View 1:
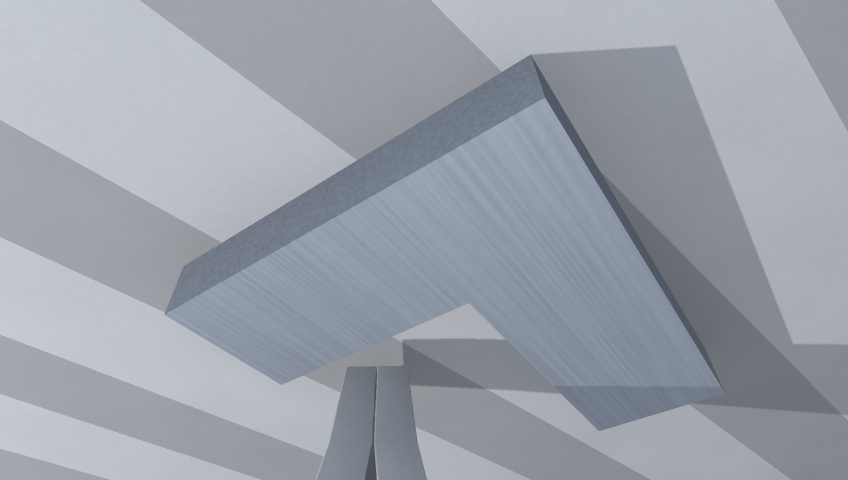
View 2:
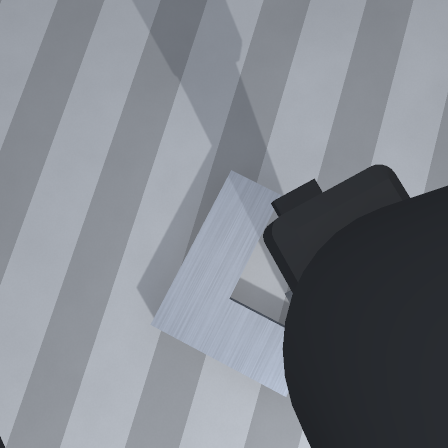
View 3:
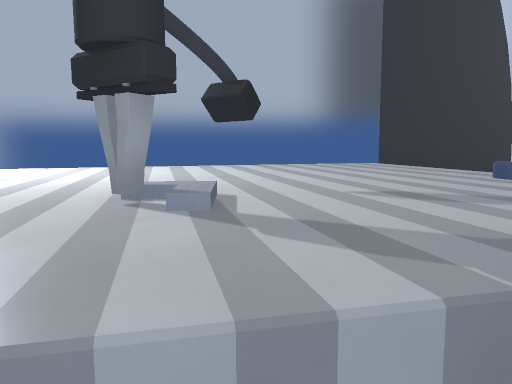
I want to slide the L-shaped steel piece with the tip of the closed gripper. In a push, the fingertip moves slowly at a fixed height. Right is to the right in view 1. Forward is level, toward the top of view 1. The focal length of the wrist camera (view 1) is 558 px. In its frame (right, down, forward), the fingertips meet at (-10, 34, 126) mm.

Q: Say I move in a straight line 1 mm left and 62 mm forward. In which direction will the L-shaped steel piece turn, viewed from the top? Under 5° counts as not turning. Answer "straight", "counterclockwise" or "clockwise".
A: clockwise

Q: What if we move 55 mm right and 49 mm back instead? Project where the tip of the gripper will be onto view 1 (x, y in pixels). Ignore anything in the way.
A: (577, 477)

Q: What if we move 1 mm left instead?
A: (376, 389)

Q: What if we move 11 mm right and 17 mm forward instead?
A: (427, 346)

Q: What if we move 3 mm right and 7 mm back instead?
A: (394, 404)

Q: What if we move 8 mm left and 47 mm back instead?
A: (361, 477)
